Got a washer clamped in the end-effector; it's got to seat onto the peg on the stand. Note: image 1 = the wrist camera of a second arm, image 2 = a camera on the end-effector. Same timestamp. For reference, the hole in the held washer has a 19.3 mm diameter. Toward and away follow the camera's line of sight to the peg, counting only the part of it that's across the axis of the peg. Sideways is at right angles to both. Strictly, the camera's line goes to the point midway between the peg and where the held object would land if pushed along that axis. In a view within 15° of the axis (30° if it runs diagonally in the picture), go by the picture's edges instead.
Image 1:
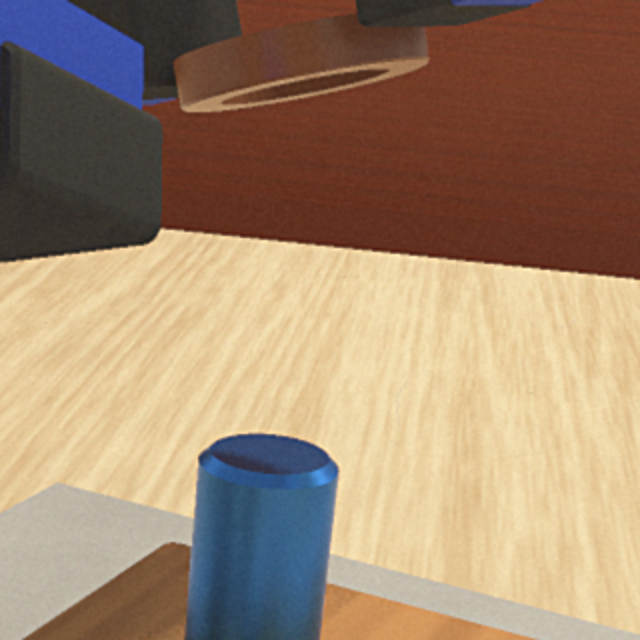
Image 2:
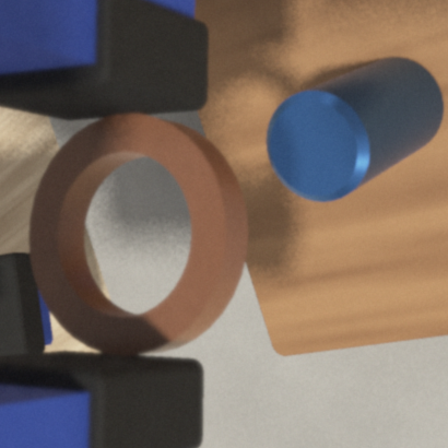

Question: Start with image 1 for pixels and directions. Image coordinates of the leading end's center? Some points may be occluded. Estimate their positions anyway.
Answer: [304, 87]
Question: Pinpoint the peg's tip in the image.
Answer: [269, 453]
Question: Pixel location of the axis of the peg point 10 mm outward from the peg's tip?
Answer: [277, 376]
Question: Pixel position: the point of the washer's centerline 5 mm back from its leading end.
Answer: [297, 41]
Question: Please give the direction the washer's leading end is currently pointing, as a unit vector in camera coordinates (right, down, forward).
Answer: [0.18, 0.97, 0.18]
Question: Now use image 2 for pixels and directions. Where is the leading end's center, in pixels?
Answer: [147, 235]
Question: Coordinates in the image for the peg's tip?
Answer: [312, 149]
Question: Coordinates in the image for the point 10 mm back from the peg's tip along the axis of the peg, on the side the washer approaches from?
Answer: [283, 164]
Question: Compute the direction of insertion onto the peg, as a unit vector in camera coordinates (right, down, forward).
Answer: [0.50, -0.28, 0.82]
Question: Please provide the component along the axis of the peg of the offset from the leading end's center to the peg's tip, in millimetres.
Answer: 44.5
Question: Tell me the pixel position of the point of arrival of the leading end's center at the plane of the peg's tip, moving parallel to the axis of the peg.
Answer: [307, 153]
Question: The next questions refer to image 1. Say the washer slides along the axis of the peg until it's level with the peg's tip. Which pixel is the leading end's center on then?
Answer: [269, 456]
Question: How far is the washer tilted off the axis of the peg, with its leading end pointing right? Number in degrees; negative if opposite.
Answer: 15.1
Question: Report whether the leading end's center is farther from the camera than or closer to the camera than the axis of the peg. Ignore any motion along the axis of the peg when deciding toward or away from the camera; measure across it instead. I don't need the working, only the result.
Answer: Closer
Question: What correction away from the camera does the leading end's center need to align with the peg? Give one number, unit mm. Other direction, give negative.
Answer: 1.1
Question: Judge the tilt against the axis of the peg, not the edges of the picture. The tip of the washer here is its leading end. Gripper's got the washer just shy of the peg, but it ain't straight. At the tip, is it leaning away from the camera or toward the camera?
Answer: Toward
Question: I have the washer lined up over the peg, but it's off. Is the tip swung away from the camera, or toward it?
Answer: Toward the camera.
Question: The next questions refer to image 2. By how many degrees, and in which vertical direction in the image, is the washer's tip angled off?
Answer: 17.1° down
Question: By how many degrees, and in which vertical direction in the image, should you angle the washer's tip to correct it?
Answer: 17.1° up
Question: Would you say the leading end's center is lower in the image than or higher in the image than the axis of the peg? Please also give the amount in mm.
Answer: 0.2 mm lower
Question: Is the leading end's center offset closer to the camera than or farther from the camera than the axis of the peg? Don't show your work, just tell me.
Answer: Farther
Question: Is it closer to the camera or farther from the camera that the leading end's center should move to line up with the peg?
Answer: Closer
